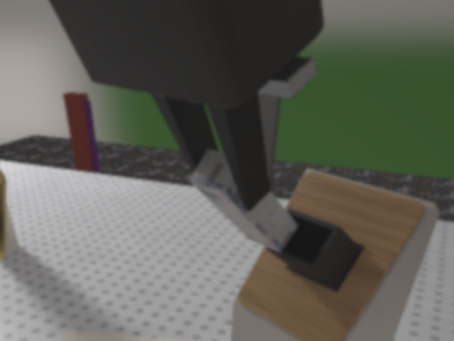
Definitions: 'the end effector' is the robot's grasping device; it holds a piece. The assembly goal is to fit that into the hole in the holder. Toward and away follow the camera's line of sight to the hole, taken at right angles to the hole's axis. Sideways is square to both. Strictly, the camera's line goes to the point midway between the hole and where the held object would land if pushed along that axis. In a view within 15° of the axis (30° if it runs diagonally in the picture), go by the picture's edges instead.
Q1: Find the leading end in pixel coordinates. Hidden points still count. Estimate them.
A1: x=272, y=232
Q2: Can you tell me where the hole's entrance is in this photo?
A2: x=300, y=238
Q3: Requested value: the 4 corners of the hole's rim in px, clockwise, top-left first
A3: x=289, y=213, x=333, y=229, x=312, y=265, x=271, y=246
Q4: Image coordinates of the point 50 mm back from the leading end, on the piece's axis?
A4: x=227, y=183
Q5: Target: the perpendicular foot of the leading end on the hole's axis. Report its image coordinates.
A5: x=298, y=236
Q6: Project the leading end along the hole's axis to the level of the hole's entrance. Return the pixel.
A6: x=274, y=234
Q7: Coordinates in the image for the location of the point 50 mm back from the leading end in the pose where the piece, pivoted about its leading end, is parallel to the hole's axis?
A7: x=224, y=194
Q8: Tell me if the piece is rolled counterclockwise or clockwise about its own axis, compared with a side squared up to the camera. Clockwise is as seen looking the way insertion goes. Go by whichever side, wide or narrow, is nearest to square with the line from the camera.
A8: counterclockwise
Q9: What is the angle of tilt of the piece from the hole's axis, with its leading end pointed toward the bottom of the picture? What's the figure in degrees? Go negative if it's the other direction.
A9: 6
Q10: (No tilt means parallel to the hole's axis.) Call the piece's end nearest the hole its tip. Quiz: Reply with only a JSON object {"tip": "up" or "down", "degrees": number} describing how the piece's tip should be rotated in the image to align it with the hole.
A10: {"tip": "up", "degrees": 6}
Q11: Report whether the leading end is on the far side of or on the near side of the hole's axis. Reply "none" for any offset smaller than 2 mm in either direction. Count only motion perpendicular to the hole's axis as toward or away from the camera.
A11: far side
